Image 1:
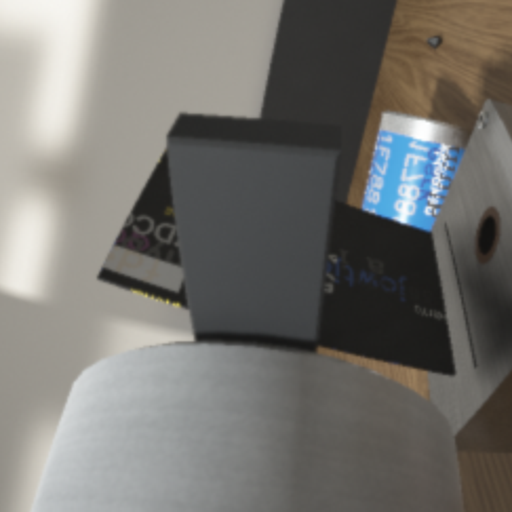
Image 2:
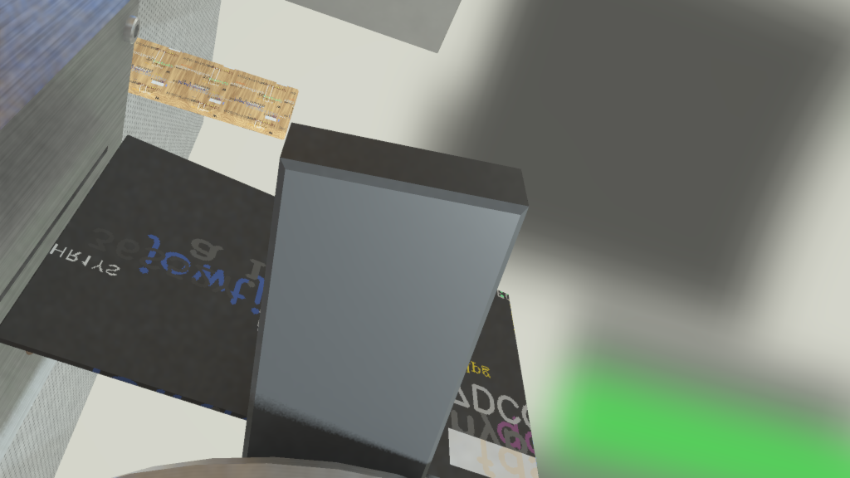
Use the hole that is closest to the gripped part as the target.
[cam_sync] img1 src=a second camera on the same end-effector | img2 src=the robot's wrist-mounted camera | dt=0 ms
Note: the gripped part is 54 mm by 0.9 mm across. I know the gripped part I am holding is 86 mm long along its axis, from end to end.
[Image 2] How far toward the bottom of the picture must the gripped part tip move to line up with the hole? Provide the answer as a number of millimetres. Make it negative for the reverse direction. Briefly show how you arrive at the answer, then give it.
Tip at (72, 217), hole at (48, 230)
Gap along the axis ≈ 3.4 mm
Pushed straight in, it lands at (49, 211)
Its miss has a component of 18.3 px toward the top of the picture
Scale that way ≈ 6.29 px/mm
Offset = 18.3 / 6.29 = 2.9 mm
Final answer: 2.9

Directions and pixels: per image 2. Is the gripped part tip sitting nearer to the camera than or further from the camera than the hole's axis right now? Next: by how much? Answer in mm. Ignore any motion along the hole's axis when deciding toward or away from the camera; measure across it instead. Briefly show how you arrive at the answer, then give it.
Image 2: tip at (72, 217), hole at (48, 230)
Image 1: tip at (442, 295), hole at (459, 286)
Let g be the gap along the axis, d the offset away from image 2's camera, and s the offset downward in image 2
s ≈ -2.9 mm
In image 2 it looks 2.6 mm out along the axis: 0.97 g + 0.26 d = 2.6
In image 1 it looks 3.2 mm across the axis (down is positive): -1.0 d - 0.08 s = 3.2
Solving: g = 3.5 mm, d = -3.0 mm
Final answer: Nearer, 3.0 mm

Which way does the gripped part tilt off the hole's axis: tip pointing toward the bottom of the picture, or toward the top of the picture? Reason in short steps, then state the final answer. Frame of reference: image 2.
Tip at (72, 217)
50 mm back along its center line: (356, 324)
If it were straight, that would be at (371, 297)
The difference has a component of 30.6 px toward the bottom of the picture
At about 5.68 px/mm, that's 30.6 / 5.68 = 5.4 mm
Its rear end leans asin(5.4 / 50) = 6° that way, so its tip points toward the top of the picture
Final answer: Up

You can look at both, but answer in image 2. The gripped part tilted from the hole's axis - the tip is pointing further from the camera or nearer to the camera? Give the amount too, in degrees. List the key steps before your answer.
If it were straight, the gripped part would be seen about 76° from end-on
It's seen about 82° from end-on
Its rear end leans 82 - 76 = 6° further from the camera, so its tip points nearer to the camera
Final answer: Nearer, 6°

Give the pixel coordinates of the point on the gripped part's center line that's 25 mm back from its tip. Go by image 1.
(360, 272)

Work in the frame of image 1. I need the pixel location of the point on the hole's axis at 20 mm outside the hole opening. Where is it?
(390, 275)

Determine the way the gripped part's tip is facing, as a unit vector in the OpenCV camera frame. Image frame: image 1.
[0.93, 0.31, 0.21]

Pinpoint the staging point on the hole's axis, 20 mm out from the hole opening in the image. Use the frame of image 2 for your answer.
(174, 263)

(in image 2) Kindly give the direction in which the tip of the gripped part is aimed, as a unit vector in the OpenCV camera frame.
[-0.88, -0.38, -0.30]

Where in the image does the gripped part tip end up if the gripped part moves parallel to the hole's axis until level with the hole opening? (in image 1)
(454, 297)

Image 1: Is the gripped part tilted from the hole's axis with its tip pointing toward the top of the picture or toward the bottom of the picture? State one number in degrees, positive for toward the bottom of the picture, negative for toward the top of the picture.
6
